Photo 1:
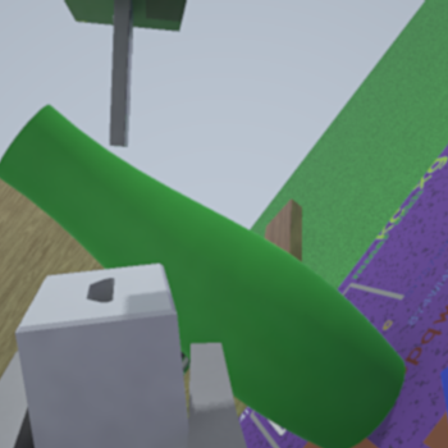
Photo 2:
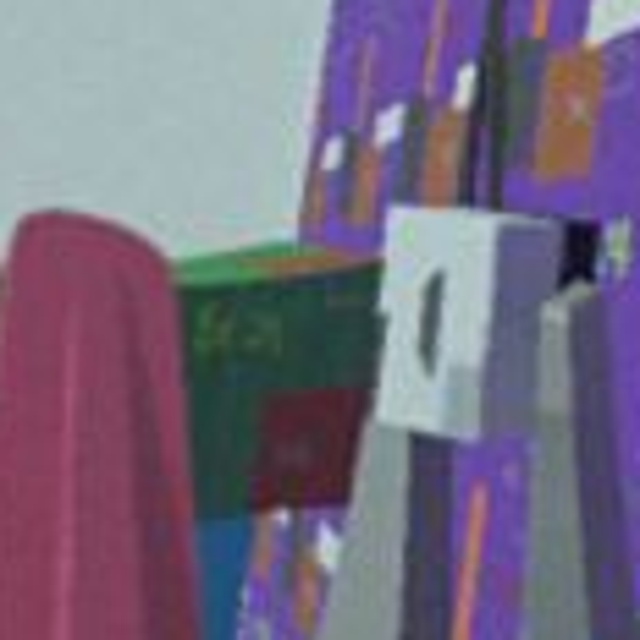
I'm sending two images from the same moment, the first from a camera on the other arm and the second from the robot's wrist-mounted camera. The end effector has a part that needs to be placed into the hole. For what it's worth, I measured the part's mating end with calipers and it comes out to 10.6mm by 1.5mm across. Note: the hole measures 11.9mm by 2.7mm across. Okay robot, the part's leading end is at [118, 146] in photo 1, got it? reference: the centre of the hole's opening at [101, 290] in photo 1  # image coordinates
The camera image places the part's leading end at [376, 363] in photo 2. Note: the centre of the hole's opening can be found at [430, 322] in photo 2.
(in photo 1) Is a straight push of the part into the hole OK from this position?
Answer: Not yet. Tilt the part's rear end 9° to the left, pivoting on its leading end. Turn it 2° anticlockwise, as seen from its rear end. Move the part 3.6 mm to the left and 3.2 mm away from the viewer. Then slide it straight in.
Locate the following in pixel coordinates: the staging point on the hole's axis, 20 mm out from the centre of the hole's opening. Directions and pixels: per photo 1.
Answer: [74, 92]
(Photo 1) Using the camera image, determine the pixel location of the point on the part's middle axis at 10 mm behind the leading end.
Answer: [122, 36]
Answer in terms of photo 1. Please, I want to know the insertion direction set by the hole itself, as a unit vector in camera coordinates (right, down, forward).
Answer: [0.08, 0.96, 0.26]
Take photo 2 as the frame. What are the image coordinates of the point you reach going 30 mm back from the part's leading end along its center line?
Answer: [222, 384]
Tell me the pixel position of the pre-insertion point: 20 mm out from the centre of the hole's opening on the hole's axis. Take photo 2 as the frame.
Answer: [316, 330]
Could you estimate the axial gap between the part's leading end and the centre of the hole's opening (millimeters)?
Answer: 14.5 mm
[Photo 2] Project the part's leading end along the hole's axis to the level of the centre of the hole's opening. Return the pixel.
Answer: [456, 356]
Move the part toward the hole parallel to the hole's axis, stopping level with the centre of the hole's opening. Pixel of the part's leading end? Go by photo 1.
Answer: [136, 292]
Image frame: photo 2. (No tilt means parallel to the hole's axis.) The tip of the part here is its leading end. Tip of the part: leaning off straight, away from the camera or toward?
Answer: Away
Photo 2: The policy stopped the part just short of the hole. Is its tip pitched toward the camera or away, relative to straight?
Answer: Its tip is pitched away from the camera.
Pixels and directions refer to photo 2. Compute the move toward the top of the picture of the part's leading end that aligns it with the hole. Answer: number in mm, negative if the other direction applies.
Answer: 3.8
